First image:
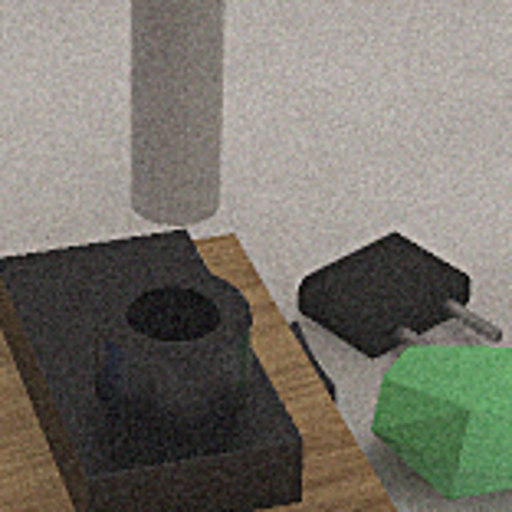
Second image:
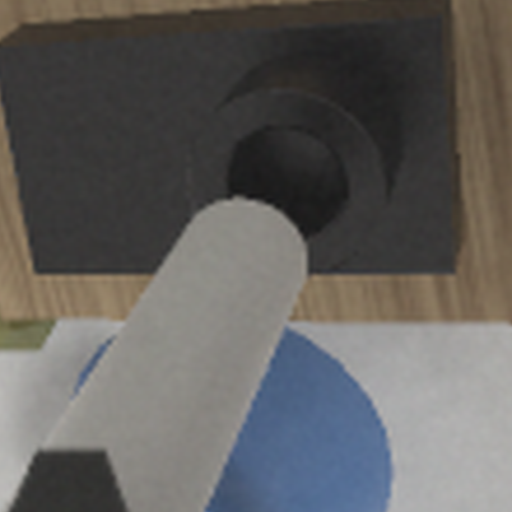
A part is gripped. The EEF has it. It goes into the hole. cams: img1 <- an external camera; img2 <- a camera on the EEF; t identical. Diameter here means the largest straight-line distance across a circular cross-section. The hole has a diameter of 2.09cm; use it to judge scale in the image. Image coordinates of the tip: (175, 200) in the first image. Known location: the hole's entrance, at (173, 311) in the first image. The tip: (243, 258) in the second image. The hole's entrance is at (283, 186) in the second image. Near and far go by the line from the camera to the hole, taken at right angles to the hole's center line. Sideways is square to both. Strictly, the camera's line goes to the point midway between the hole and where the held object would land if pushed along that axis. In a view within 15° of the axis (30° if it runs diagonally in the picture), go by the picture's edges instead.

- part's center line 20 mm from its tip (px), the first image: (176, 122)
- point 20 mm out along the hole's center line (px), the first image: (174, 237)
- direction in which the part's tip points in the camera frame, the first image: [0.01, 0.87, 0.49]
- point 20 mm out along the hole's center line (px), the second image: (258, 233)
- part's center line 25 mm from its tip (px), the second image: (202, 333)
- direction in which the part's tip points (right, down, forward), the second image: [0.32, -0.44, 0.84]
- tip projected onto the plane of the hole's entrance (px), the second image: (283, 186)
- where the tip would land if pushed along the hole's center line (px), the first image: (173, 311)
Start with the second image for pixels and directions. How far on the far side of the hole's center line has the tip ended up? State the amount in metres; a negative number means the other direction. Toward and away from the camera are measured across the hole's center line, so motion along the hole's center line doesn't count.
0.0000
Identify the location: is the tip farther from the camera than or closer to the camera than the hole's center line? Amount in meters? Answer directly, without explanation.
0.0000 m
